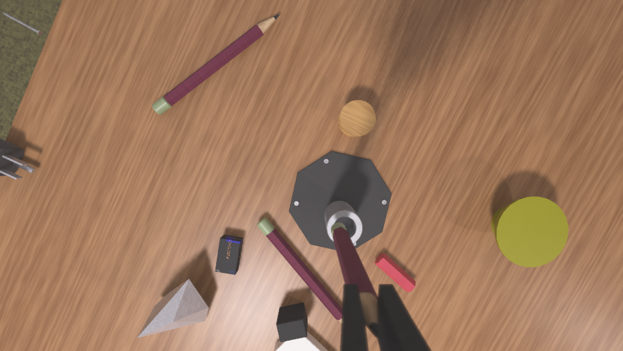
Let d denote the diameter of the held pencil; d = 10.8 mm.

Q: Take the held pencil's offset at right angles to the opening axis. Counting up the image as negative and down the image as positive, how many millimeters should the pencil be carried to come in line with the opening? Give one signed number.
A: +2.0 mm

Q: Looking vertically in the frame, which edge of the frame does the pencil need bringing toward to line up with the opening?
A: The bottom edge
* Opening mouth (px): (344, 228)
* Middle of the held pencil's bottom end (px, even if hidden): (338, 229)
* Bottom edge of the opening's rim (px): (344, 239)
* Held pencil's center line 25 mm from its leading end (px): (341, 239)
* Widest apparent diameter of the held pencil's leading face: 12 px
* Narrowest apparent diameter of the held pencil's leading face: 12 px
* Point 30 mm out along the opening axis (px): (349, 239)
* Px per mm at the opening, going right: 1.3
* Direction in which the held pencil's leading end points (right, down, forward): [-0.01, -0.08, 1.00]
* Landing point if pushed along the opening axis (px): (336, 225)
